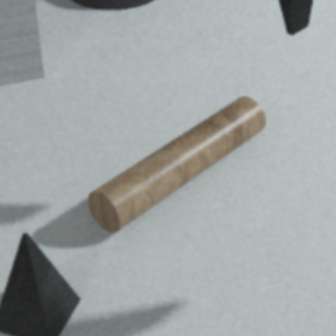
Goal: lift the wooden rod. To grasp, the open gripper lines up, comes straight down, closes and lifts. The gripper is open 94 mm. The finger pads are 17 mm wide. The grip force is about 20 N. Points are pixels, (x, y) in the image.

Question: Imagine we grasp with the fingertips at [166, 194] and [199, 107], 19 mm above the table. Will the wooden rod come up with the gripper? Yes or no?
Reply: No
